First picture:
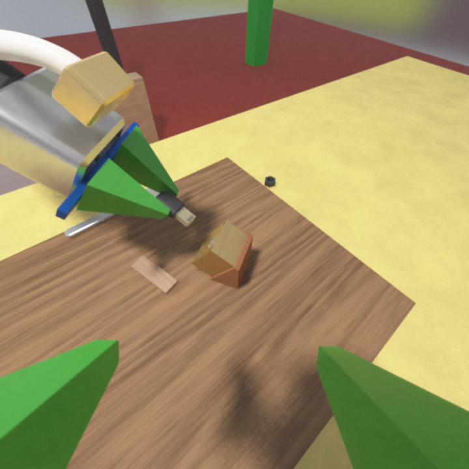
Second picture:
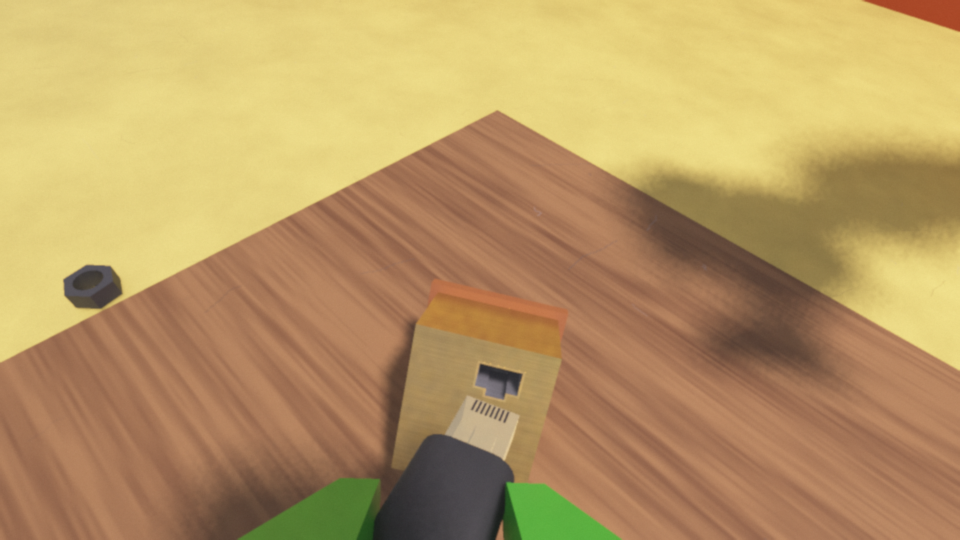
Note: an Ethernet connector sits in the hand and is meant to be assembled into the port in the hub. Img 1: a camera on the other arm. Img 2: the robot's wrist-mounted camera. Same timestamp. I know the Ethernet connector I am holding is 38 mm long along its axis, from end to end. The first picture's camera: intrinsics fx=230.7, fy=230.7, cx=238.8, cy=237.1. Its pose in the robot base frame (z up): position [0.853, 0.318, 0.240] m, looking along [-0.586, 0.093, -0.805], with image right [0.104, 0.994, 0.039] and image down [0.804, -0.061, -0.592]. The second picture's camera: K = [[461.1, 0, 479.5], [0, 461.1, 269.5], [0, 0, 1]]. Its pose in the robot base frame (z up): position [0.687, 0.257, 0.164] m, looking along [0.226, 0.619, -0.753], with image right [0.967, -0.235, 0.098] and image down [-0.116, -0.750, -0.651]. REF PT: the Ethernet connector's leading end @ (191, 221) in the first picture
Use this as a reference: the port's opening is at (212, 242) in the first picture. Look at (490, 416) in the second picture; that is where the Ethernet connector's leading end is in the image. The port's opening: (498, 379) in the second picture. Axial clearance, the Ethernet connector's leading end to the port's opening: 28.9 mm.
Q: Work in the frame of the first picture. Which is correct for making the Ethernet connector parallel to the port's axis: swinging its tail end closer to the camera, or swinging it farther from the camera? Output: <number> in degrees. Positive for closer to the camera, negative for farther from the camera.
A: 12
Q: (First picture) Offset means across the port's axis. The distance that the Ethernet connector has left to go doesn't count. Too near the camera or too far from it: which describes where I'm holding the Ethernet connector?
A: Too near the camera.
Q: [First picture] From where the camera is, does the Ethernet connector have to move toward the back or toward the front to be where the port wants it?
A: back
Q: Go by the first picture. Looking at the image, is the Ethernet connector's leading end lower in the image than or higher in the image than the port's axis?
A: Higher
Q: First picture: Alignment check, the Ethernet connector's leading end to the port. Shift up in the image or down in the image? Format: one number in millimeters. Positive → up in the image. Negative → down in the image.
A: -4.4
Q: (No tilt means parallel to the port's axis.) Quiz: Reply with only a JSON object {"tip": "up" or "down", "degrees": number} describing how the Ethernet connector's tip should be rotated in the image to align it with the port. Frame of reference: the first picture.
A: {"tip": "up", "degrees": 4}
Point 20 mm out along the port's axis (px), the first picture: (195, 230)
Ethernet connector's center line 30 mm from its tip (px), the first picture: (166, 201)
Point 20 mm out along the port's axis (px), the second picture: (491, 421)
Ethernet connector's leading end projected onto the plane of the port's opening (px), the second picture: (501, 356)
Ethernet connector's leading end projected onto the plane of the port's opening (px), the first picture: (215, 239)
